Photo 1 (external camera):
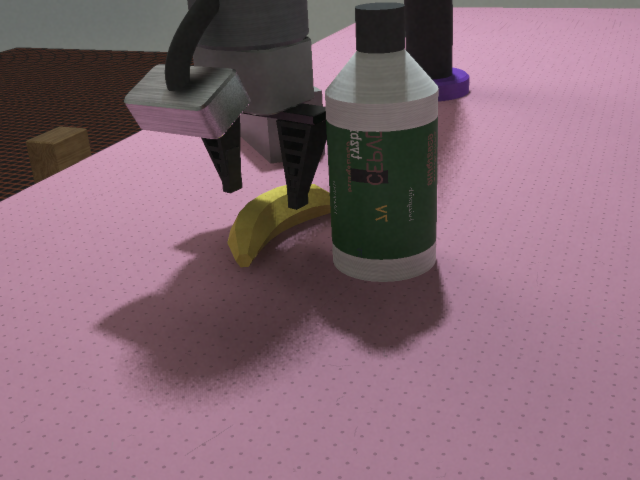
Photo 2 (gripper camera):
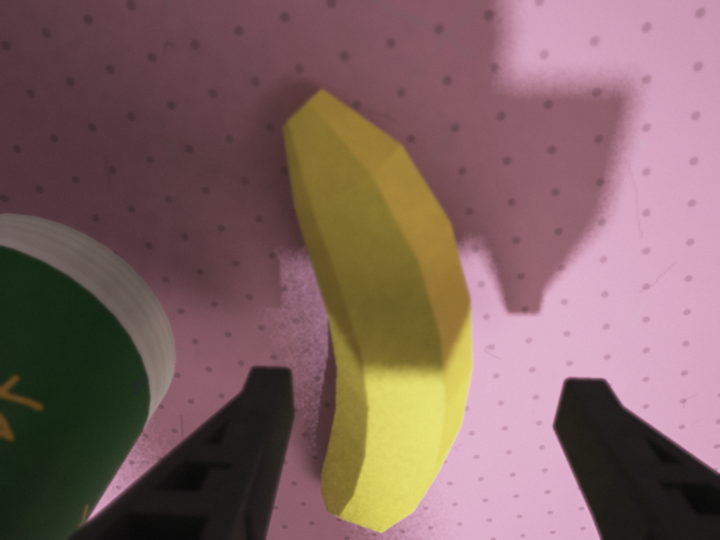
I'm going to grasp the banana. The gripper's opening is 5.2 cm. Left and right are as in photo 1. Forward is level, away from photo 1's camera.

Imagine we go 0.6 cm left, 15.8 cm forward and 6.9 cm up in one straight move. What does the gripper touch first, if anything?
Nothing
